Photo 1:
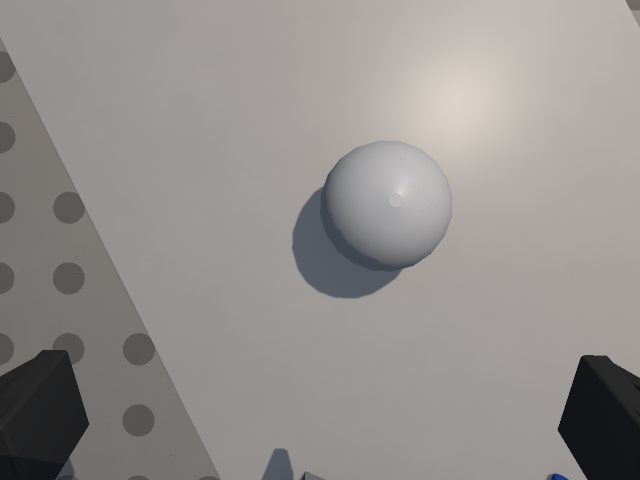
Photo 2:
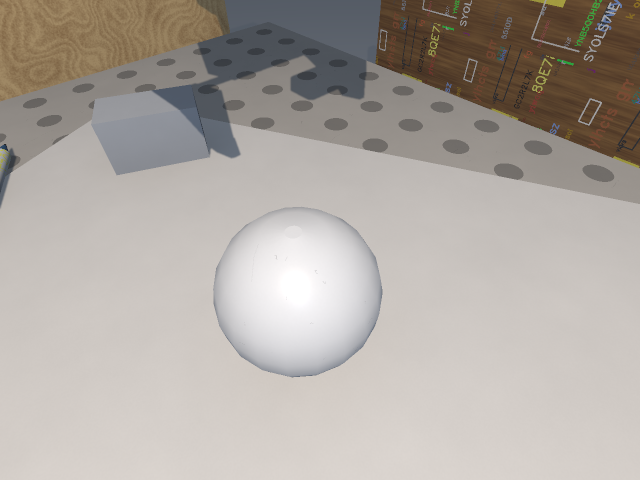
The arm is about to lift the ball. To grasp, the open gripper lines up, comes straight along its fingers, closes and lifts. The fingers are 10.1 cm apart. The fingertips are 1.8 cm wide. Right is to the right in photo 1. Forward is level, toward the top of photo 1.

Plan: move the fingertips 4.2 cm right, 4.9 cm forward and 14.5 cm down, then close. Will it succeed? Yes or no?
Yes
